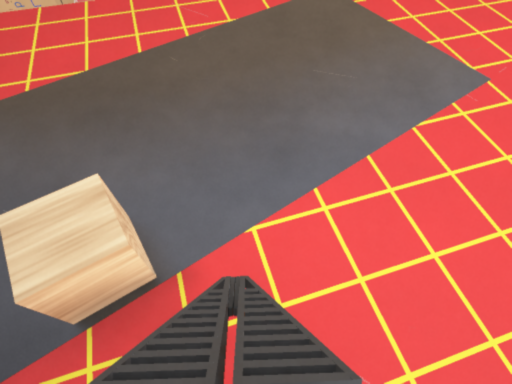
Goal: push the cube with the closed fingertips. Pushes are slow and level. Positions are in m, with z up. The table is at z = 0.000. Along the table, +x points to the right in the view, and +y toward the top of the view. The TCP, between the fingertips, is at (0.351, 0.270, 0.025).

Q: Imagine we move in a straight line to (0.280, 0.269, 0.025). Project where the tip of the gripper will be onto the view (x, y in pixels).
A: (97, 281)

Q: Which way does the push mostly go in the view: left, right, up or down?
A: left

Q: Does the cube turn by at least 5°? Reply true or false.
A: true

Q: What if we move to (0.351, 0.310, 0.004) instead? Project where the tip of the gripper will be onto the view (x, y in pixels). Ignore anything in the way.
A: (239, 227)
